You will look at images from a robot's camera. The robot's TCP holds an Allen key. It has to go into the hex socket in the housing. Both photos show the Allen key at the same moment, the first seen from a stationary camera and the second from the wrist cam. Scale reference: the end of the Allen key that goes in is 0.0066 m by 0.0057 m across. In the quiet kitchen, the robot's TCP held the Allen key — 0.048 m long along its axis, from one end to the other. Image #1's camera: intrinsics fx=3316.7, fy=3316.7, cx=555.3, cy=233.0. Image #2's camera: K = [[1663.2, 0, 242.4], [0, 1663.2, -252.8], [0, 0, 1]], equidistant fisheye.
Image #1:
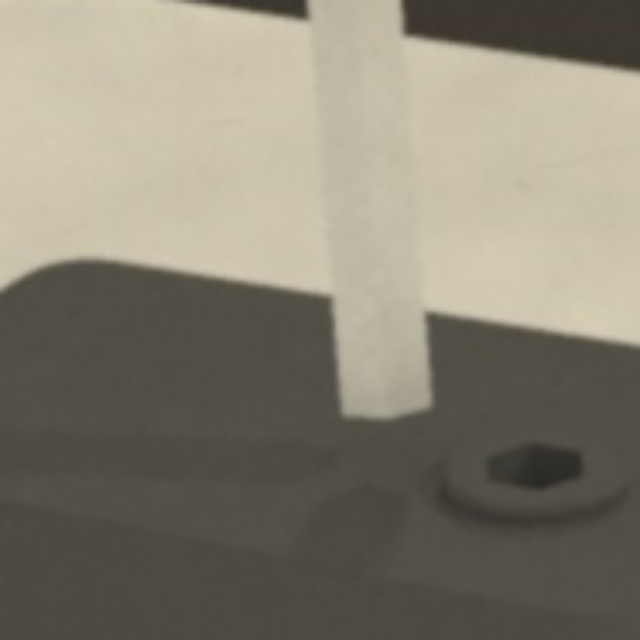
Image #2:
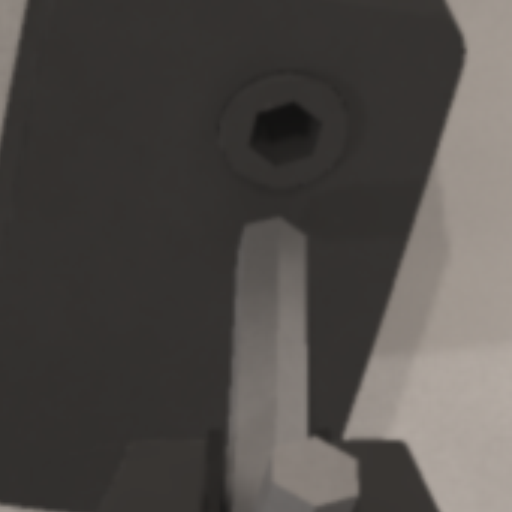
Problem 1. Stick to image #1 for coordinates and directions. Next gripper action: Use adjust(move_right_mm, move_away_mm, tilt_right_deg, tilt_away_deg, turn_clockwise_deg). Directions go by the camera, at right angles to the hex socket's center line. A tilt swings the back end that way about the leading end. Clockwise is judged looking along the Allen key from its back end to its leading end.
adjust(9.4, -4.0, 2, -8, 1)
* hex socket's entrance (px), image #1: (535, 466)
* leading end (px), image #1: (386, 409)
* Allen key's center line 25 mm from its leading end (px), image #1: (356, 27)
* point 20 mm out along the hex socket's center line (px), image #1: (525, 172)
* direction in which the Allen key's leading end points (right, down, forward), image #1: [0.06, 0.97, 0.23]
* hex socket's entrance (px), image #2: (285, 134)
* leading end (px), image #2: (271, 241)
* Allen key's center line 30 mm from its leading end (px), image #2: (266, 470)
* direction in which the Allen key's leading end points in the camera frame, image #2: [0.03, -0.35, 0.93]
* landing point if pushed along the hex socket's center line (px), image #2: (268, 226)
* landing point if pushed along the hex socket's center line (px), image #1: (388, 446)

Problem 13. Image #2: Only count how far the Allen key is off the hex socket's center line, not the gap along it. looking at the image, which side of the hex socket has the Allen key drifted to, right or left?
left

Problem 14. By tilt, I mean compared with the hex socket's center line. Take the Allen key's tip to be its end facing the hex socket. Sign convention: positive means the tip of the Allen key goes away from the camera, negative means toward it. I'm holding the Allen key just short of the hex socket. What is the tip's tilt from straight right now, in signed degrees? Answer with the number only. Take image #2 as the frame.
-2
